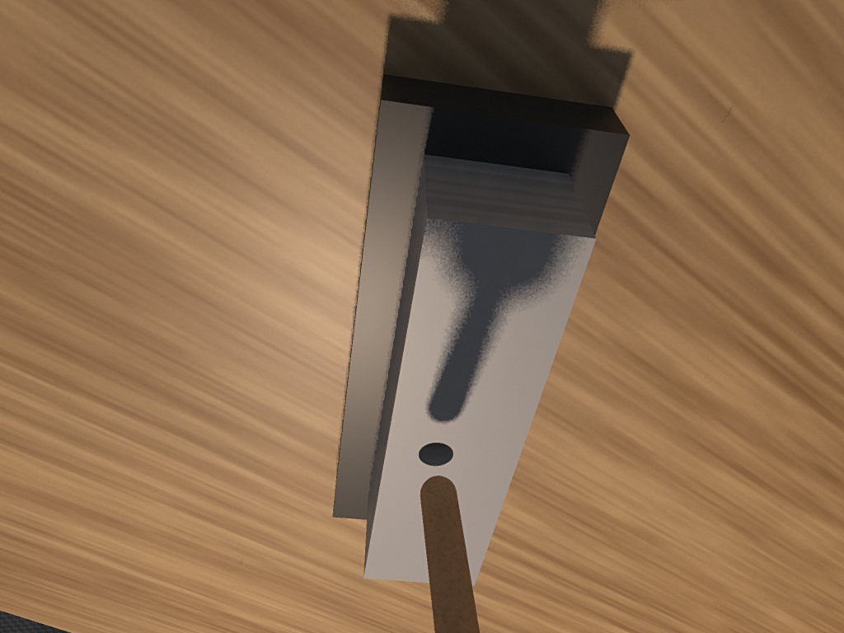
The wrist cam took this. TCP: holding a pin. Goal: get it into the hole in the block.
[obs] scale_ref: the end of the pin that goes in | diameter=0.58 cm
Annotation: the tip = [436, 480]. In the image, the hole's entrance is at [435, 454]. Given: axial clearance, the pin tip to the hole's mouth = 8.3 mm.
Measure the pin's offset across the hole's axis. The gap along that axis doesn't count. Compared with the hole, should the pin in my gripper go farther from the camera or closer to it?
It should go farther from the camera.

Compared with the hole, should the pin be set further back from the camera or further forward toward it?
Further back

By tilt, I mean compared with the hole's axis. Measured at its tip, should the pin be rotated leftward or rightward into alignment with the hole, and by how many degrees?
Rightward, 4.0°

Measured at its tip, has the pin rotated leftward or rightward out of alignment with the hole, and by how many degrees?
Leftward, 4.0°

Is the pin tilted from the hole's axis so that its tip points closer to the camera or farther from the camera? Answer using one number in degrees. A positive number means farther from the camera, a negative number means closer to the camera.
2.5

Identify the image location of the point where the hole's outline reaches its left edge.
[418, 455]

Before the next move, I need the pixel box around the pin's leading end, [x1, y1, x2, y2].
[428, 475, 444, 486]

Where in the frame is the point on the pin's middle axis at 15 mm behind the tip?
[447, 561]

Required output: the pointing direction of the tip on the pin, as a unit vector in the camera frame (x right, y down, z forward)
[-0.09, -0.57, 0.82]

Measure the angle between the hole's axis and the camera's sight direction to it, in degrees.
48.7

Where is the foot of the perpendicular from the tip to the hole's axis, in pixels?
[437, 493]

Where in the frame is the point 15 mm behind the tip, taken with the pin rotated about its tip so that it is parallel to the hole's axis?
[440, 564]

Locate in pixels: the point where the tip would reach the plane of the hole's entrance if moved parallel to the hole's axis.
[434, 441]
